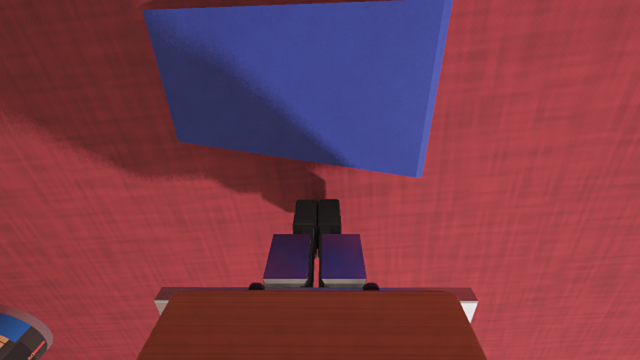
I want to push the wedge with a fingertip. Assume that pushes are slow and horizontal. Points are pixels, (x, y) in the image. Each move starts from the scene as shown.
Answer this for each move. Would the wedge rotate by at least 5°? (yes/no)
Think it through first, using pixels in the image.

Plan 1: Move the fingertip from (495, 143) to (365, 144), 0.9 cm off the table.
Center of mass: (317, 85)
Looking along the push, its line passes 2.5 cm left of the center of mass.
Pushing on the left turns it clockwise.
Answer: yes

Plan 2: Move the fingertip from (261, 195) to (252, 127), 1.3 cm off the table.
Center of mass: (317, 85)
Looking along the push, its line passes 2.6 cm left of the center of mass.
Pushing on the left turns it clockwise.
Answer: yes

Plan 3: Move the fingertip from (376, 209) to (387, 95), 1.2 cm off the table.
Center of mass: (317, 85)
Looking along the push, its line passes 2.6 cm right of the center of mass.
Pushing on the right turns it counterclockwise.
Answer: yes

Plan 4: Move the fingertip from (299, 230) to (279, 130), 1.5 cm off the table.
Center of mass: (317, 85)
Looking along the push, its line passes 1.7 cm left of the center of mass.
Pushing on the left turns it clockwise.
Answer: yes

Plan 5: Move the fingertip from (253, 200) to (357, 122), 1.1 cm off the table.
Center of mass: (317, 85)
Looking along the push, its line passes 2.1 cm right of the center of mass.
Pushing on the right turns it counterclockwise.
Answer: yes

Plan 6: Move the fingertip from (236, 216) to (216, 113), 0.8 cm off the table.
Center of mass: (317, 85)
Looking along the push, its line passes 4.1 cm left of the center of mass.
Pushing on the left turns it clockwise.
Answer: yes
